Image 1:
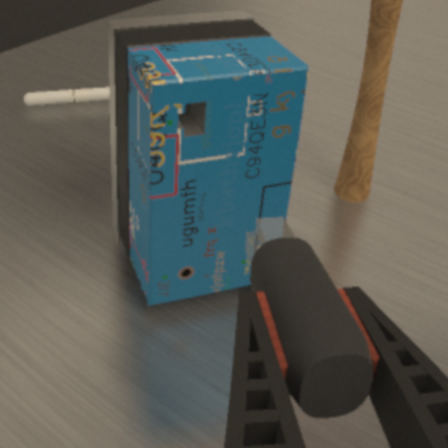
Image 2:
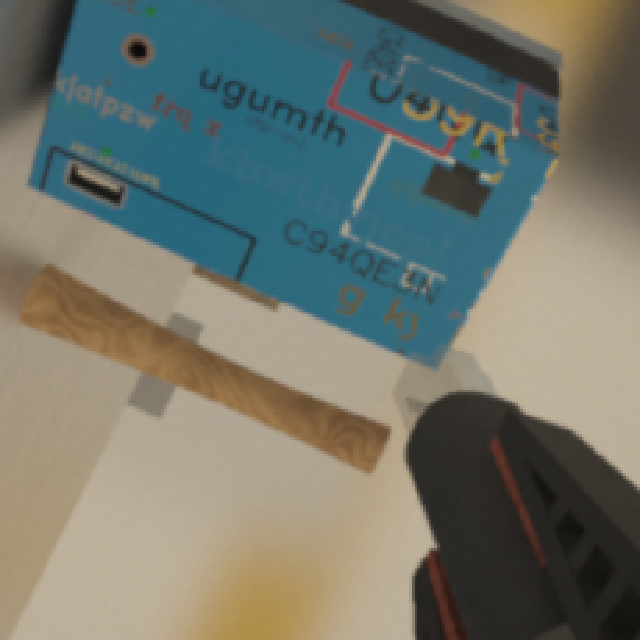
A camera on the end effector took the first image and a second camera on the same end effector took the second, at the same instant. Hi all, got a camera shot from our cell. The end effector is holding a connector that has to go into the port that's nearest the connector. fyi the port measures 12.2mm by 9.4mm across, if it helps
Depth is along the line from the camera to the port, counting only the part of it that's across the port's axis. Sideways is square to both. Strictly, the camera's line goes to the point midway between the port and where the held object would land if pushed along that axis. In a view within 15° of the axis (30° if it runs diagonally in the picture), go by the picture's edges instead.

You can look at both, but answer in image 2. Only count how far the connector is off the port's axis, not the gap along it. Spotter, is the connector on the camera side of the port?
Yes

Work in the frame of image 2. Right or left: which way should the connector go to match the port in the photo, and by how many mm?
Left, 3 mm

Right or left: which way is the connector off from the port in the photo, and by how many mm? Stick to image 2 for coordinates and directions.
Right, 3 mm

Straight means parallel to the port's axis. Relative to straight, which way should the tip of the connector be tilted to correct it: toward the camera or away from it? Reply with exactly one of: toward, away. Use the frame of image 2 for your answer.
toward

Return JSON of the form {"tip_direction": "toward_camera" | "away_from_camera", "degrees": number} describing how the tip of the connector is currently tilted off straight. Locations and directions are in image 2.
{"tip_direction": "away_from_camera", "degrees": 10}

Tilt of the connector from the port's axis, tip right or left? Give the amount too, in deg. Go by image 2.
18 deg left
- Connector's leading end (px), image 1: (268, 239)
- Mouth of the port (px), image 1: (195, 119)
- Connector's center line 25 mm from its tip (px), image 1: (292, 291)
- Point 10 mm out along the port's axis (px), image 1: (205, 133)
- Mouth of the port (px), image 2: (456, 190)
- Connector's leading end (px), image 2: (439, 382)
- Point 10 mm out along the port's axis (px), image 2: (451, 215)
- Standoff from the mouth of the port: 65 mm
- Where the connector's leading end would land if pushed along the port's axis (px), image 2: (473, 176)
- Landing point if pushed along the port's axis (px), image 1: (183, 116)

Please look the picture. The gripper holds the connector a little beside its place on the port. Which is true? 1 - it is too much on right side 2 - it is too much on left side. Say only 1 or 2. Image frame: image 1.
2

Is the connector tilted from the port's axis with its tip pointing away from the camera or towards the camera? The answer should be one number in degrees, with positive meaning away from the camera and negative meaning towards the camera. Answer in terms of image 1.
+20
